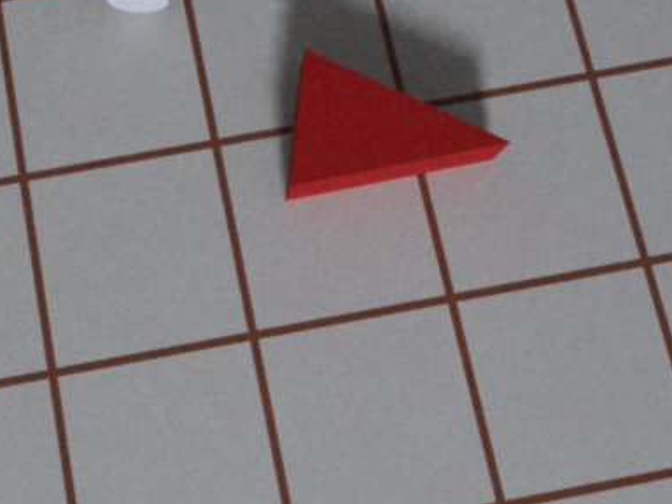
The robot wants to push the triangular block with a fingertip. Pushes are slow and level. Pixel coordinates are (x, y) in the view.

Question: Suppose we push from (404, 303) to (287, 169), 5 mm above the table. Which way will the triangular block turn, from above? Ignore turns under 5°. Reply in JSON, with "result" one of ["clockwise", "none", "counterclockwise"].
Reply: {"result": "clockwise"}
